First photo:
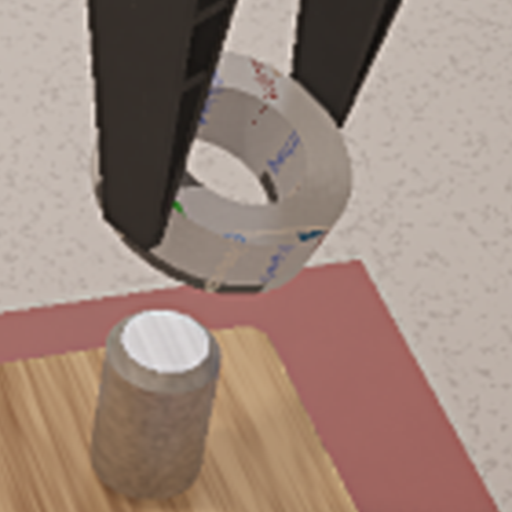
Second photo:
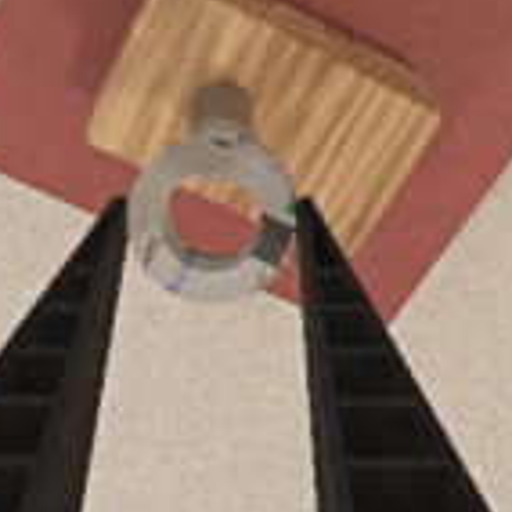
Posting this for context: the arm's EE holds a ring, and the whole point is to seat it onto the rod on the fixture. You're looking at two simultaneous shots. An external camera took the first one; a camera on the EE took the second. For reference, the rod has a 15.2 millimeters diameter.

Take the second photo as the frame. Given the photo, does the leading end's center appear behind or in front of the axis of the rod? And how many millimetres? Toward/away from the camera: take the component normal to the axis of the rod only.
2.0 mm in front
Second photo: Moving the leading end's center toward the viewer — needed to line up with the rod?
No
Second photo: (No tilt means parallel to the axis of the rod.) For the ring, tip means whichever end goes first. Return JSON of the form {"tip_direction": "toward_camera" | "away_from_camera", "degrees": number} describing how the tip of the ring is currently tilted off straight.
{"tip_direction": "away_from_camera", "degrees": 16}
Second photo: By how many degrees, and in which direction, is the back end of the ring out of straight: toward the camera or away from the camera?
16°, toward the camera
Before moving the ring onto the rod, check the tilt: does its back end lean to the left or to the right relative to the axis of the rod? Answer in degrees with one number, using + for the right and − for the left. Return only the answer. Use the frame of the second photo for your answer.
-6
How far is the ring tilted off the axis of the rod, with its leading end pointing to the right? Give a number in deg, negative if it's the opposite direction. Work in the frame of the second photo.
6
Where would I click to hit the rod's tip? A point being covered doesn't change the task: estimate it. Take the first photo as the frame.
(165, 341)
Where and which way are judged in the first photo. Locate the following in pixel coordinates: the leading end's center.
(202, 196)
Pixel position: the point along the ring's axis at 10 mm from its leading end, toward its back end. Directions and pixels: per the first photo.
(235, 148)
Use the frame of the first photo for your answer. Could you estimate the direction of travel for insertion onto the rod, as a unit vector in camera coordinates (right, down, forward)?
[-0.01, 0.73, 0.68]
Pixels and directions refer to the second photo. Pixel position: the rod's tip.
(219, 154)
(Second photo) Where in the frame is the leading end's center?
(217, 209)
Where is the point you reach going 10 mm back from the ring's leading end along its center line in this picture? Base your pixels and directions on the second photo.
(210, 222)
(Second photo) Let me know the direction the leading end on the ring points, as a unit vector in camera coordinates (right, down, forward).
[0.10, -0.22, 0.97]
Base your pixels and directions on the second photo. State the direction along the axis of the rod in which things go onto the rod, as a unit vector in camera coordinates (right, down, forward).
[0.01, -0.49, 0.87]
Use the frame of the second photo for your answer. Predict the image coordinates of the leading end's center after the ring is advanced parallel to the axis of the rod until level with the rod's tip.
(220, 145)
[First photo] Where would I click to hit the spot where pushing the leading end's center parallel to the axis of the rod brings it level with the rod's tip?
(175, 350)
